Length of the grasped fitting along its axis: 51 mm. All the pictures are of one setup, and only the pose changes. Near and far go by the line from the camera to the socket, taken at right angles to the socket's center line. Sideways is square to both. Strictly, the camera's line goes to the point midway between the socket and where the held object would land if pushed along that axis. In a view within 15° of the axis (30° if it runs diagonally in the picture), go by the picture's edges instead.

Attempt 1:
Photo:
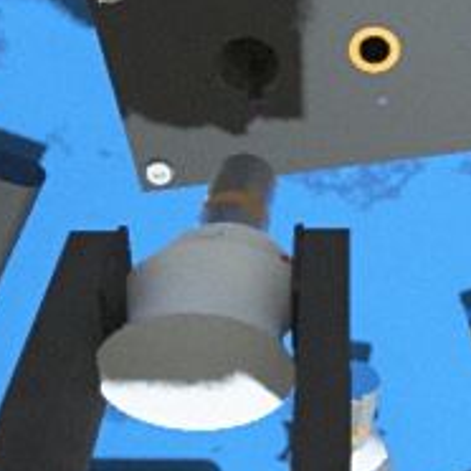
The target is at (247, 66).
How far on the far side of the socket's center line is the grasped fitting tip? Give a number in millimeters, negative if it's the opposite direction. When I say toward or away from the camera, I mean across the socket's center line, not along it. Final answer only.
13
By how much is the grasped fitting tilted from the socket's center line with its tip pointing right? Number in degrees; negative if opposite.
3
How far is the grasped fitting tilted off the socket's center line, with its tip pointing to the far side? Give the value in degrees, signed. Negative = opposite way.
-2

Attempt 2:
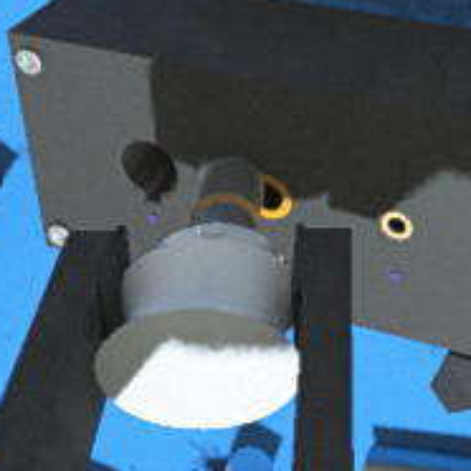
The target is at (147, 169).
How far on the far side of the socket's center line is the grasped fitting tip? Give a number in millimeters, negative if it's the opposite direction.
-15
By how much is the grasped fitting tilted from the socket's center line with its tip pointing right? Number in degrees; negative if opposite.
-15
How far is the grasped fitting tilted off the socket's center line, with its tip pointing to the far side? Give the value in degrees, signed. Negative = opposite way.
14

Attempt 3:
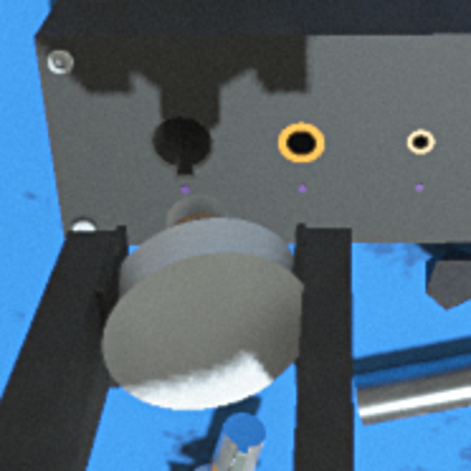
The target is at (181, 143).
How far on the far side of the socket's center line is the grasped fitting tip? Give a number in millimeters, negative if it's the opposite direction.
-2
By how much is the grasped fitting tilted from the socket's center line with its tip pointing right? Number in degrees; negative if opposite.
-5
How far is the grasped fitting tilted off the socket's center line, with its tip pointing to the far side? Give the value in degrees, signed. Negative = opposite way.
20

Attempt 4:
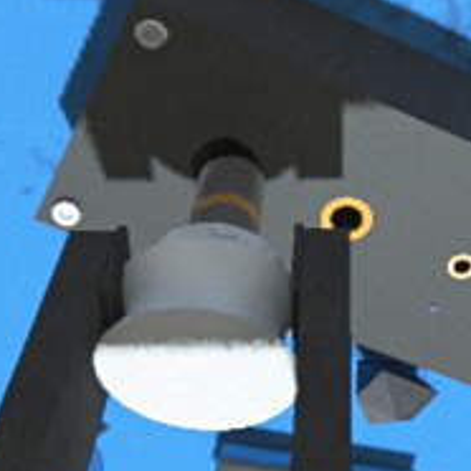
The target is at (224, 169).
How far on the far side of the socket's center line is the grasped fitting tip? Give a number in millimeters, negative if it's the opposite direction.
2
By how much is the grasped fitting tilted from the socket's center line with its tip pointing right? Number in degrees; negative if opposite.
0
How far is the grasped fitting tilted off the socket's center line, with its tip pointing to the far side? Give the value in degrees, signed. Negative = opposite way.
0

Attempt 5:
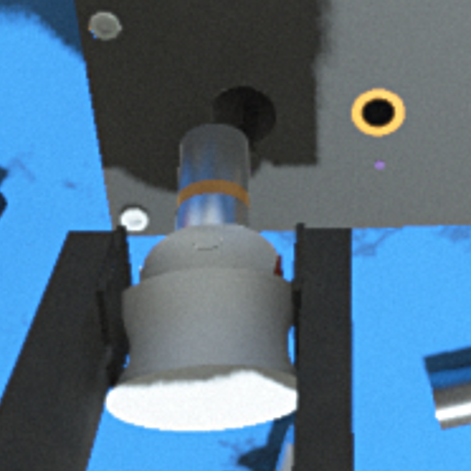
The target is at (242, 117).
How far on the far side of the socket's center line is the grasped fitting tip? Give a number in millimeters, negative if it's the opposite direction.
1
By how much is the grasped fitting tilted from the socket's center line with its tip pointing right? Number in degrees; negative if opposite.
-8
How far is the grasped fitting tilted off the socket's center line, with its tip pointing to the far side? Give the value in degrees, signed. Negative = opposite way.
-20

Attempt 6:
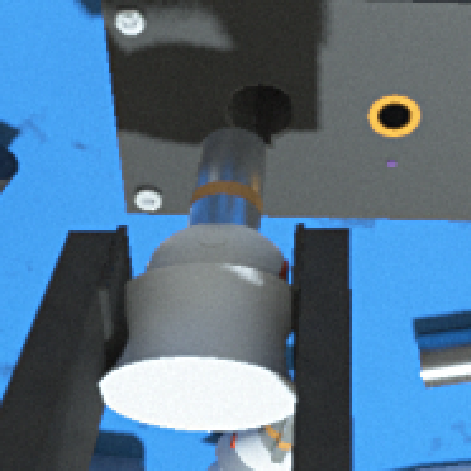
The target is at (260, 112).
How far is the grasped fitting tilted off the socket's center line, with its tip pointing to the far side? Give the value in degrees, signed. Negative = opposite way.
-11

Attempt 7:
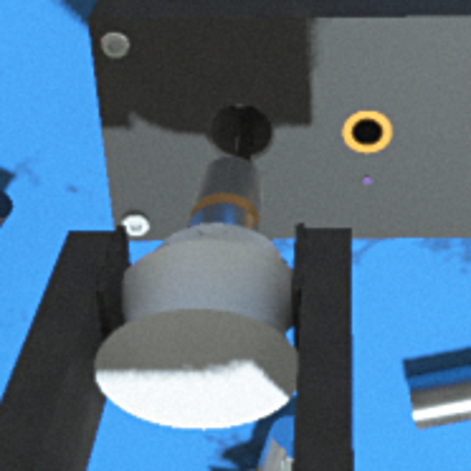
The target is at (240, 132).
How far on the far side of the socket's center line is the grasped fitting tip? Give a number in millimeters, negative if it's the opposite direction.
0
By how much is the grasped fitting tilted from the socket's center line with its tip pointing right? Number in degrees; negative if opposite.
0
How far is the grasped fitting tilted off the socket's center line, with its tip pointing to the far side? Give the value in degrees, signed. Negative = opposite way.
0
